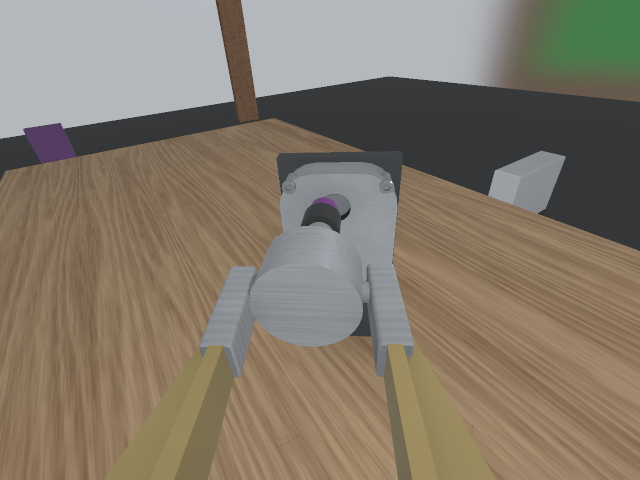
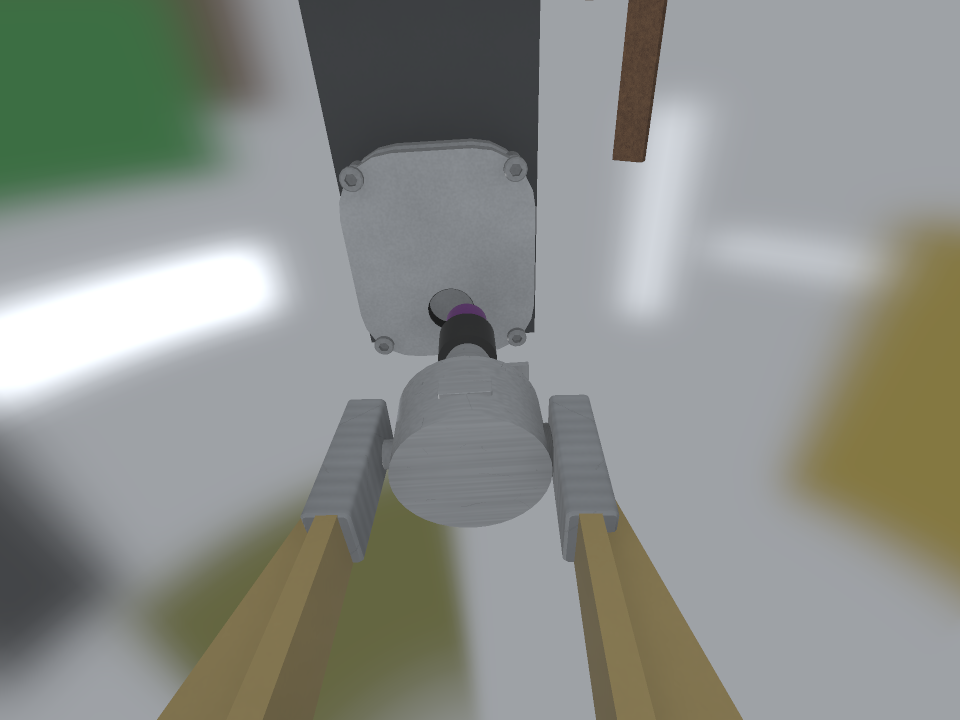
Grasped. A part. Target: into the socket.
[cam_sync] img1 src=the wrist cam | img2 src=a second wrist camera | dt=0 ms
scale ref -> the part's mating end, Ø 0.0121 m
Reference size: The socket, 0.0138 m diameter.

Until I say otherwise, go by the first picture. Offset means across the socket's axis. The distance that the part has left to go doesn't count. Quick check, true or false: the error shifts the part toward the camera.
True
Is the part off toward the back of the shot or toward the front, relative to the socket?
Toward the front
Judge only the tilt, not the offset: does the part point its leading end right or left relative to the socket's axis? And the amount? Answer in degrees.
0°
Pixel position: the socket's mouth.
x=335, y=208
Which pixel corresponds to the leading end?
x=324, y=209
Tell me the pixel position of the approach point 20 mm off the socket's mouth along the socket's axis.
x=332, y=231
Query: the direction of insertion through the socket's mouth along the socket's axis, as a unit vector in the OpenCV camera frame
[0.10, -0.56, 0.82]
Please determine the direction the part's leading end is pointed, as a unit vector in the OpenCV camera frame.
[0.10, -0.54, 0.83]
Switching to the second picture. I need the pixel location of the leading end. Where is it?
x=466, y=320
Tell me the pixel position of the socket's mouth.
x=451, y=309
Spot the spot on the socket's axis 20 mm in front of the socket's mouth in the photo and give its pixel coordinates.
x=450, y=344
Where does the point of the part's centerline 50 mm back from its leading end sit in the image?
x=469, y=438
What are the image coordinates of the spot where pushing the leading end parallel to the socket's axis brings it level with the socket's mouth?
x=466, y=313
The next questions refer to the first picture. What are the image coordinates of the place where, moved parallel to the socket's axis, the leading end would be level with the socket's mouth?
x=325, y=204
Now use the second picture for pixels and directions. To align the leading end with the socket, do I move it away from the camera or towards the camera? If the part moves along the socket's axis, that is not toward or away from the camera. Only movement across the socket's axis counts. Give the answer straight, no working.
Towards
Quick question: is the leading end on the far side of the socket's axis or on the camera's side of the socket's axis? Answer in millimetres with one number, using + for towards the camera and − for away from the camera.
-1.4
